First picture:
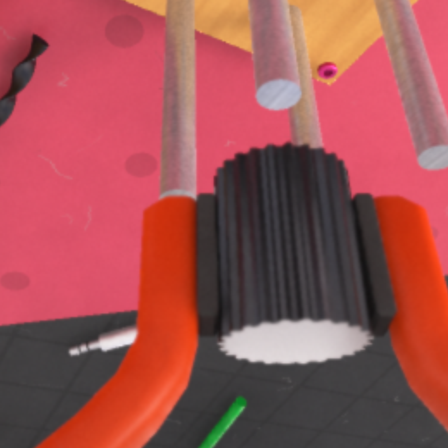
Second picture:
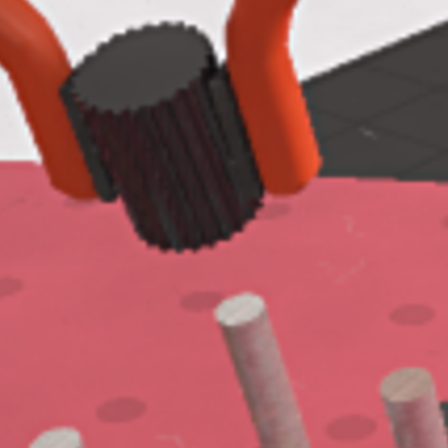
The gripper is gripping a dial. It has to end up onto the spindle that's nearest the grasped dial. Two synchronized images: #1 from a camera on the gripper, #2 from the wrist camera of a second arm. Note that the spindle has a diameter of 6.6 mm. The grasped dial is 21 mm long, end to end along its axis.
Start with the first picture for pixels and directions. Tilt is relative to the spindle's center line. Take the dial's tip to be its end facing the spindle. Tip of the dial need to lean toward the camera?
No
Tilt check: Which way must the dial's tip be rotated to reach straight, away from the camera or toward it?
The tip must be rotated 7° away from the camera.
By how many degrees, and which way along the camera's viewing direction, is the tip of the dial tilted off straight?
7° toward the camera
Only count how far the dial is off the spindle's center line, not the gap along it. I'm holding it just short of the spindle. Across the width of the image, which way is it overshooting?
To the left.
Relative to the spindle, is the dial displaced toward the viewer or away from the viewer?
Toward the viewer
